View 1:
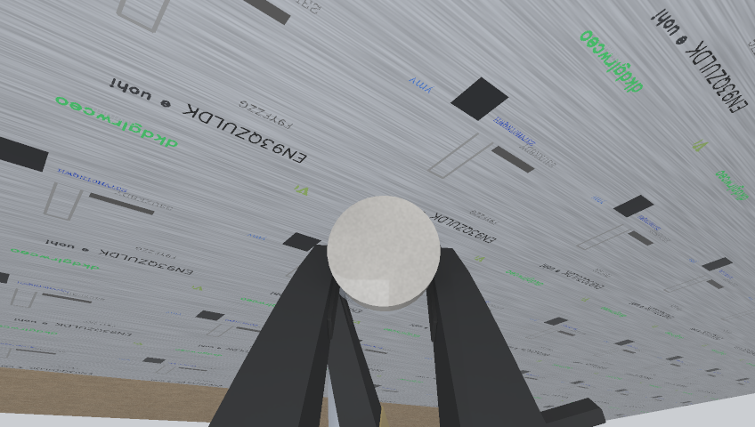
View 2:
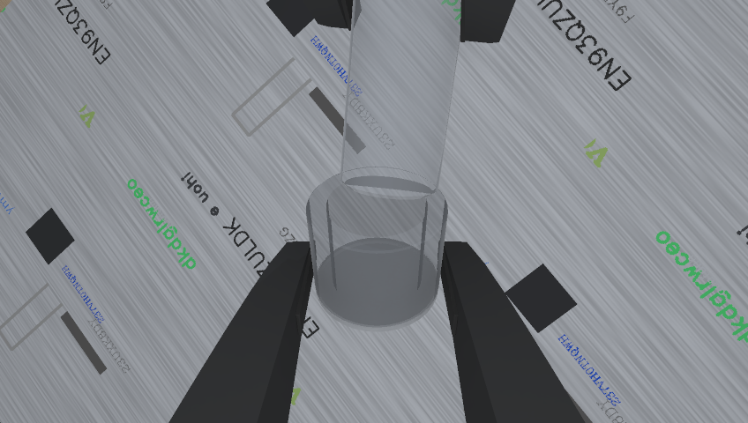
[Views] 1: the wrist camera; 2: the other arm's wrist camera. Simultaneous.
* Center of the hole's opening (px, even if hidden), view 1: (374, 263)
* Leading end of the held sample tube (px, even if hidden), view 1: (386, 283)
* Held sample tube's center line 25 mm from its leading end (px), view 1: (385, 271)
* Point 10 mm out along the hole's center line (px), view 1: (373, 269)
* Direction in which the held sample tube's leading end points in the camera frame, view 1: [0.02, 0.29, 0.96]
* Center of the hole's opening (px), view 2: (376, 203)
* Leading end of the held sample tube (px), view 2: (388, 186)
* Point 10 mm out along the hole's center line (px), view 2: (376, 168)
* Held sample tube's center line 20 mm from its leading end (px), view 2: (399, 92)
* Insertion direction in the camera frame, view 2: [0.00, 0.79, 0.62]
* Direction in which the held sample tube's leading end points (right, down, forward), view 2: [-0.10, 0.95, 0.31]
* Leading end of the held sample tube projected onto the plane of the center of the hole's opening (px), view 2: (388, 219)
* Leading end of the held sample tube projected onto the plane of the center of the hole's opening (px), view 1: (386, 277)

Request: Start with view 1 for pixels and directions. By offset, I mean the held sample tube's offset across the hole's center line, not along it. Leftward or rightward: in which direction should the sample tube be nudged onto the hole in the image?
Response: Leftward

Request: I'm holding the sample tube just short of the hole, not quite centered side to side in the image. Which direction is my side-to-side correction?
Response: Leftward.

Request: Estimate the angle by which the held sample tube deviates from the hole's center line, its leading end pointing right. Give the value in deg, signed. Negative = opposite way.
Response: 1

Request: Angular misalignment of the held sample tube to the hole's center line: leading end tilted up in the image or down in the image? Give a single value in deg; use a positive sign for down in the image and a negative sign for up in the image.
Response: 21

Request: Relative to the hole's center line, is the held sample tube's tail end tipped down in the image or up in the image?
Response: Up

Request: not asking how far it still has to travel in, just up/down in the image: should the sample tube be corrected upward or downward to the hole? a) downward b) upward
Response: b

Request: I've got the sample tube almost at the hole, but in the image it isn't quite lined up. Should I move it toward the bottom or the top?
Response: top
